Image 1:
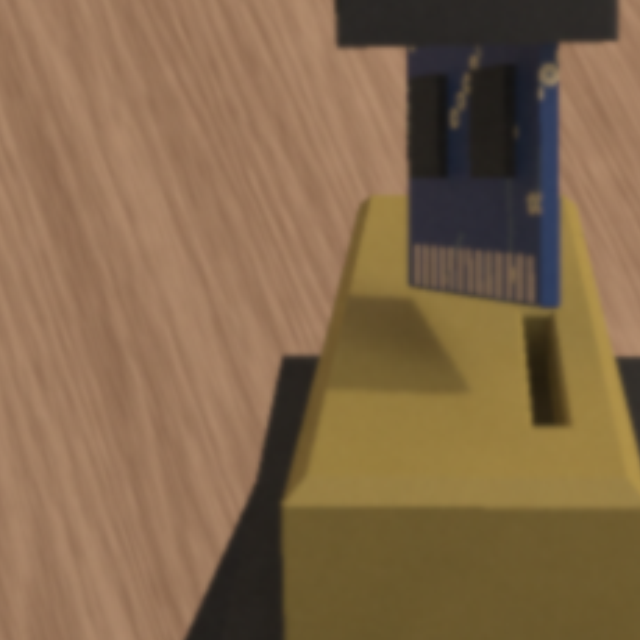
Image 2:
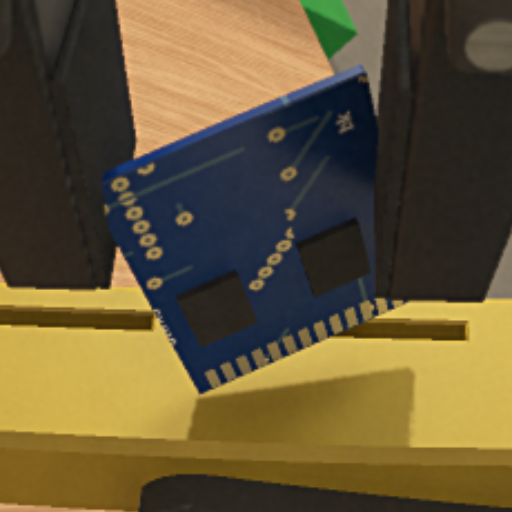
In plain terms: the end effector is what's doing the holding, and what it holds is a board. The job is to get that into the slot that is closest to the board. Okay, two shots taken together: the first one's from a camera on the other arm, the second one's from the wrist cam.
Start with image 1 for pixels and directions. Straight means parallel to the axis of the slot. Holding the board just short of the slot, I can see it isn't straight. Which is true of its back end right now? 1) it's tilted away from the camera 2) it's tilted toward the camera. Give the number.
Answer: 1
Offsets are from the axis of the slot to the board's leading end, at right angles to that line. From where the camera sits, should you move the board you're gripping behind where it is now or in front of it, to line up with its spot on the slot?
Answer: In front
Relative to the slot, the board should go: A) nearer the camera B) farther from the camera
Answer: A
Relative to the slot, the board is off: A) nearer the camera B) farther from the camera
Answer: B
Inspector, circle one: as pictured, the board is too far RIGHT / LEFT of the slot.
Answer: Left
